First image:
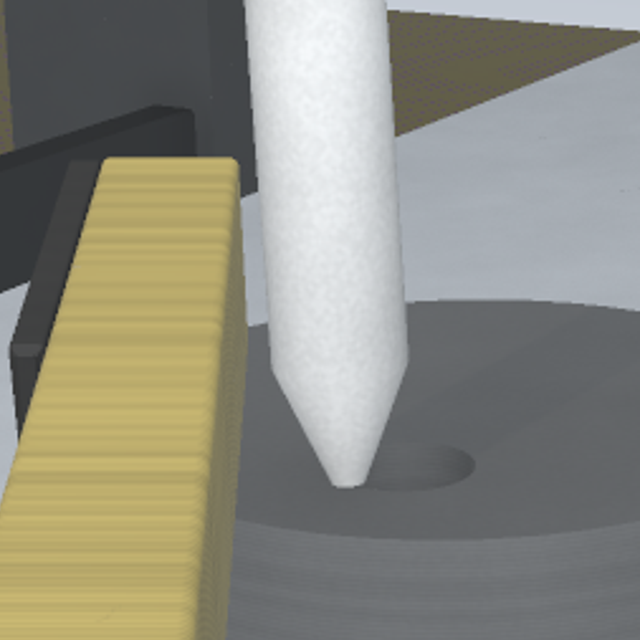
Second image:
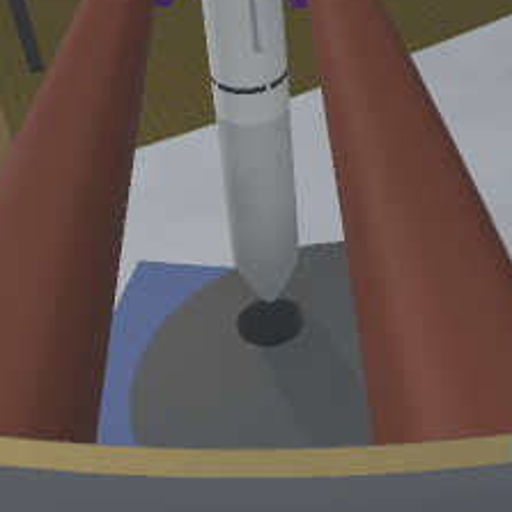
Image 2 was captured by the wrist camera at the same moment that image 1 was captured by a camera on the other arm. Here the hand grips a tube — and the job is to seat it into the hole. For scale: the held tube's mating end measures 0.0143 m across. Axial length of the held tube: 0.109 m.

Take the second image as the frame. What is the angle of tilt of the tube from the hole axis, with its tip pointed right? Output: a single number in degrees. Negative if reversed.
-4
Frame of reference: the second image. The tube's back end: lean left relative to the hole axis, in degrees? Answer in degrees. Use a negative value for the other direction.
-4
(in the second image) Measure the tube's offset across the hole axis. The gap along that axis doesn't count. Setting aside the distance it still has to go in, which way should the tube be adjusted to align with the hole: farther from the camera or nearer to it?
Nearer
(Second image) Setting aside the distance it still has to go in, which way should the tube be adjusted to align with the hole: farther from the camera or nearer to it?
Nearer
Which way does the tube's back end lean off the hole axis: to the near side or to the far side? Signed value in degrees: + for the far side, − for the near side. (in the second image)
-1
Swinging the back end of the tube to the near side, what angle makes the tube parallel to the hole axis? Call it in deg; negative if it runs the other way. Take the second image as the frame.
-1
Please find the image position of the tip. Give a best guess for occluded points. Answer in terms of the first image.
[348, 481]
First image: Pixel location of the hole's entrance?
[406, 466]
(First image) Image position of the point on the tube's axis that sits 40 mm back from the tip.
[322, 107]
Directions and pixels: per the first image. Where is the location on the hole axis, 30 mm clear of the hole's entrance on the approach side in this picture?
[398, 196]
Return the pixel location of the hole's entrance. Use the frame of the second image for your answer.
[270, 321]
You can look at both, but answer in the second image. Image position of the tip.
[269, 296]
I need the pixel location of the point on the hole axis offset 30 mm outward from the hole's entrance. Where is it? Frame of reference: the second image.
[251, 222]
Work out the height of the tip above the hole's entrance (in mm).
0.3 mm
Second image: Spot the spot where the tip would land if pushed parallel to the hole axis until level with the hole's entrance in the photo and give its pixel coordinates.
[269, 297]
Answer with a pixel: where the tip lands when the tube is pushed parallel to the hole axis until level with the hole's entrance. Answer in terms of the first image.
[348, 484]
